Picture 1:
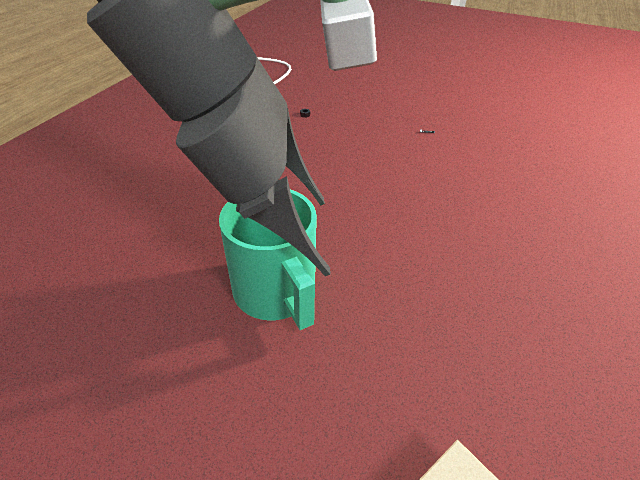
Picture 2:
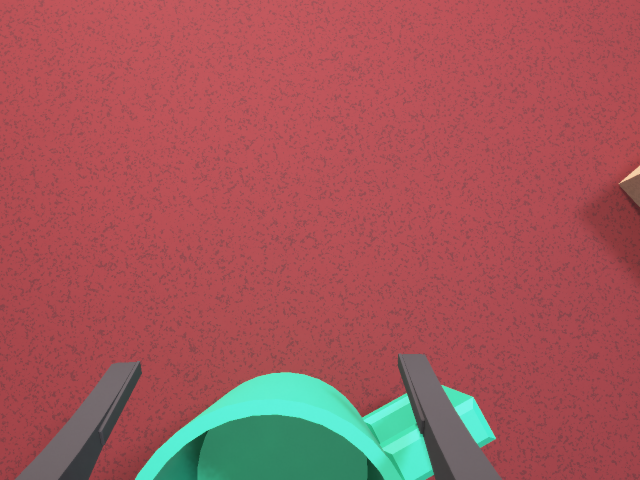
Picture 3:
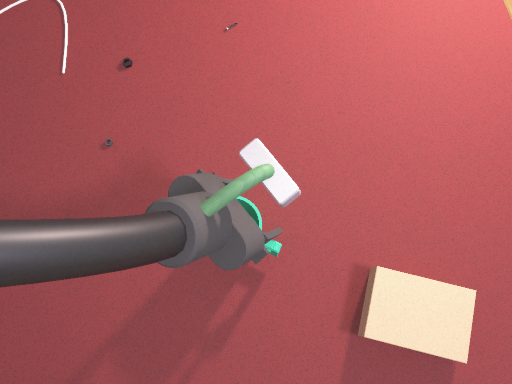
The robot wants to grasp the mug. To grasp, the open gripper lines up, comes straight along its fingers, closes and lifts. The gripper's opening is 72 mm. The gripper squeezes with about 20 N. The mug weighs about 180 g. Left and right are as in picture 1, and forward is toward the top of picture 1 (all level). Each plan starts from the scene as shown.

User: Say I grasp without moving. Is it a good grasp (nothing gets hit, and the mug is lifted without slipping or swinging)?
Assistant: No

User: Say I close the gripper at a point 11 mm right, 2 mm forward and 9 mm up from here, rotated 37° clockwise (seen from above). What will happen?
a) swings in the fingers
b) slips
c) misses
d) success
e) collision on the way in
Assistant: e

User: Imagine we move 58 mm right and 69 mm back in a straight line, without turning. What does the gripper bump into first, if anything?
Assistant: Nothing
